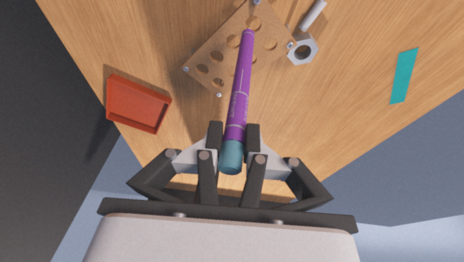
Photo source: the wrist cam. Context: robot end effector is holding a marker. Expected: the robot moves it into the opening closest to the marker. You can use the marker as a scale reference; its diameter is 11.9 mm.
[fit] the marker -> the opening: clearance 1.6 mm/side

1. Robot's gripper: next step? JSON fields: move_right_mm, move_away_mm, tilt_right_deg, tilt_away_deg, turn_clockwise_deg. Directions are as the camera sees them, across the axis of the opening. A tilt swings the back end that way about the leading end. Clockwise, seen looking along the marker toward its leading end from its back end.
{"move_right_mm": 3.7, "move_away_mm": -1.2, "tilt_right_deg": 2, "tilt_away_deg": 0, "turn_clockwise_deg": 0}
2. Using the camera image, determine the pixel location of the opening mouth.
(253, 24)
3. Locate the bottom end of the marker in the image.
(249, 26)
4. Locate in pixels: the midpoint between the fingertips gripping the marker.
(234, 129)
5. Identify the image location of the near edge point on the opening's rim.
(253, 15)
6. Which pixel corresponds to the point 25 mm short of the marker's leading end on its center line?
(247, 39)
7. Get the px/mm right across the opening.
1.0
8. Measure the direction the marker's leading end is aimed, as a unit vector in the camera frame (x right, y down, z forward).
[0.11, -0.79, 0.60]
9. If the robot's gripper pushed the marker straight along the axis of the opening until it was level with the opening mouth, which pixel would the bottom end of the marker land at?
(249, 25)
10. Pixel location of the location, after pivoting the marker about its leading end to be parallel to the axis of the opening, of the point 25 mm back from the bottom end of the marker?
(248, 39)
